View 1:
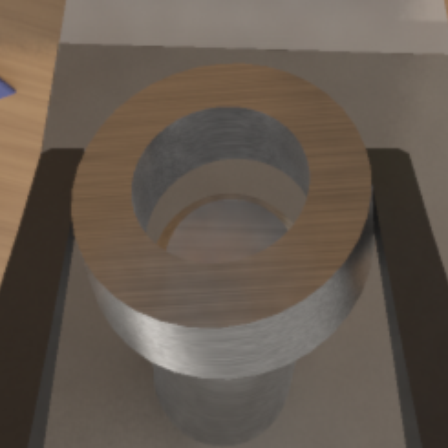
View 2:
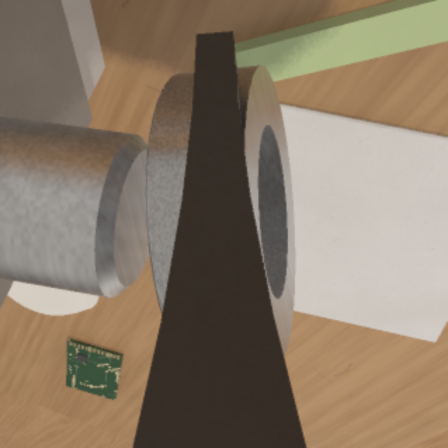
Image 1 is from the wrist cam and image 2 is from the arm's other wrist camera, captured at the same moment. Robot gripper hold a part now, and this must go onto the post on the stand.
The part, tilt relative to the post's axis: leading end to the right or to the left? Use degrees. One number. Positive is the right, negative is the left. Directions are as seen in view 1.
9.7
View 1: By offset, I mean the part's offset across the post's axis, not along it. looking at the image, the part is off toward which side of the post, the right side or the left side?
the left side
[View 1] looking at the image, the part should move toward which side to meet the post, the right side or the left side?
the right side
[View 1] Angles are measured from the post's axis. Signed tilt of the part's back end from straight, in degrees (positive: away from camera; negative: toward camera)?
+6.9°
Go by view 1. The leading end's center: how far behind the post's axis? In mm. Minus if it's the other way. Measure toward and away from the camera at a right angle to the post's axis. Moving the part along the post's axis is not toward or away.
1.2
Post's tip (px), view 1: [232, 264]
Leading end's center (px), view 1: [230, 231]
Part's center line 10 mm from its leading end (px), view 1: [222, 189]
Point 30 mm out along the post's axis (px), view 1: [242, 162]
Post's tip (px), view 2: [138, 217]
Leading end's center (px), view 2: [191, 216]
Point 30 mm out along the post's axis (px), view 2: [339, 249]
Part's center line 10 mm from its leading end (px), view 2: [258, 212]
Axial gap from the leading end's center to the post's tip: 7.9 mm
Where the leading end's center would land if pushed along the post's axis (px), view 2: [140, 208]
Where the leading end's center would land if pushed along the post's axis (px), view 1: [227, 256]
